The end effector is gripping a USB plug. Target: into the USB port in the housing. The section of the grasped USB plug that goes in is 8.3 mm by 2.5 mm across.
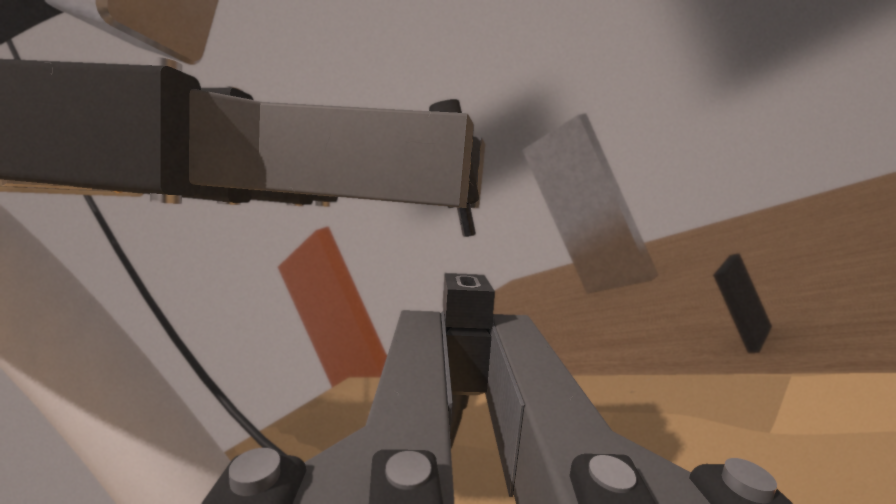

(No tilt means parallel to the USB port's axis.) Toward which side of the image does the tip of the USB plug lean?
Right

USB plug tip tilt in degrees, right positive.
16

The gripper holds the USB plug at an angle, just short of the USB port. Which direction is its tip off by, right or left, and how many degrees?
Right, 16 degrees

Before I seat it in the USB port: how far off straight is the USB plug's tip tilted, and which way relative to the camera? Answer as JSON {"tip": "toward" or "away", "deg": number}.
{"tip": "toward", "deg": 5}

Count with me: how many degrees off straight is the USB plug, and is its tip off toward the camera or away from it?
5 degrees, toward the camera.
